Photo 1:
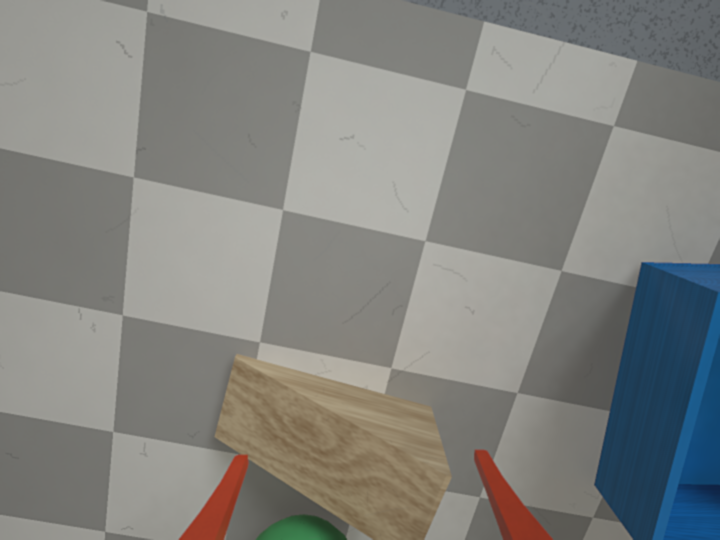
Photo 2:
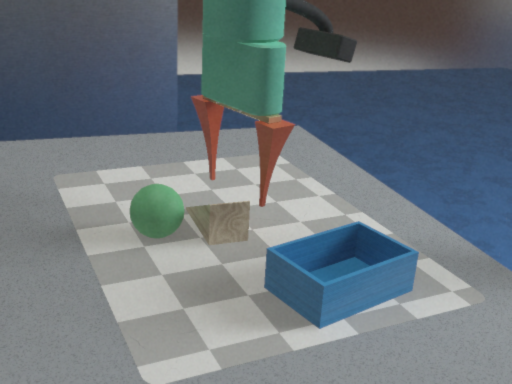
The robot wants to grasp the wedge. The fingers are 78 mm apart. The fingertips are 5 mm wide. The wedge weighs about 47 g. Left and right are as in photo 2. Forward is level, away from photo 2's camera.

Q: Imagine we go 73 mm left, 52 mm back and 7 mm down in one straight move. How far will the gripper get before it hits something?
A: About 54 mm
